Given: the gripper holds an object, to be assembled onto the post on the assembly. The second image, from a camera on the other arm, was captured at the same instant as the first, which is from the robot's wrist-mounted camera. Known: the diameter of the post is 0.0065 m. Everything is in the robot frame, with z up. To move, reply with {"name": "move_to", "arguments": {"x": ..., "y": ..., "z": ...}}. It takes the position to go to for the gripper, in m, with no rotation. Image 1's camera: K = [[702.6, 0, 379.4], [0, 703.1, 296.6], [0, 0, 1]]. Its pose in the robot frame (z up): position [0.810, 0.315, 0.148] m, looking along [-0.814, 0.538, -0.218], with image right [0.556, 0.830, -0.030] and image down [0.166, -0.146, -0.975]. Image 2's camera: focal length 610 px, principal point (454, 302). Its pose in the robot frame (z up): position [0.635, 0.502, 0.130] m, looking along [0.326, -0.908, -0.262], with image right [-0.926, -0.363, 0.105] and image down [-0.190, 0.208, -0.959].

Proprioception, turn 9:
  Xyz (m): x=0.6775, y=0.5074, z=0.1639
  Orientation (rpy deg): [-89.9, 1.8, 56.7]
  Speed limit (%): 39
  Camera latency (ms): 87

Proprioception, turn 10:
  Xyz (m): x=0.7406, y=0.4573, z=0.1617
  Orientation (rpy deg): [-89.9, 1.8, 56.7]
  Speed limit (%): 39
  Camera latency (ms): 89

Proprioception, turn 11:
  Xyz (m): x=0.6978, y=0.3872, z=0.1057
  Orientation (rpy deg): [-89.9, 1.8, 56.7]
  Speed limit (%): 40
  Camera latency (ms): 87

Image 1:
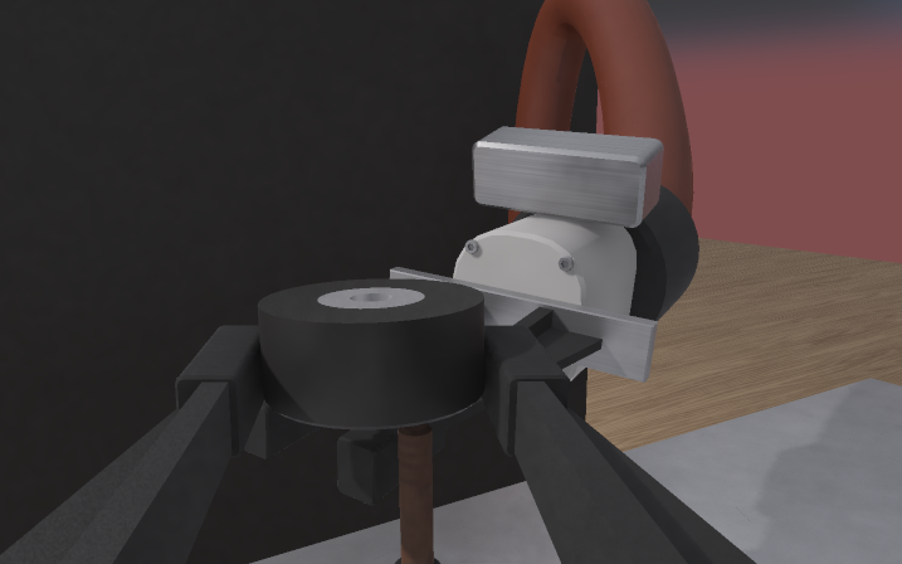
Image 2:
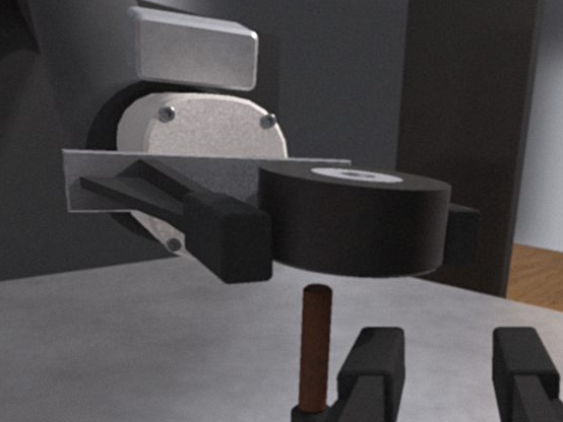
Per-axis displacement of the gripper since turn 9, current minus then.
x=0.0203, y=-0.1202, z=-0.0582
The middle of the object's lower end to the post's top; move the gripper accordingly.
{"name": "move_to", "arguments": {"x": 0.7022, "y": 0.3933, "z": 0.0986}}
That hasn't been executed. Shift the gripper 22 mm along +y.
{"name": "move_to", "arguments": {"x": 0.6978, "y": 0.4092, "z": 0.1057}}
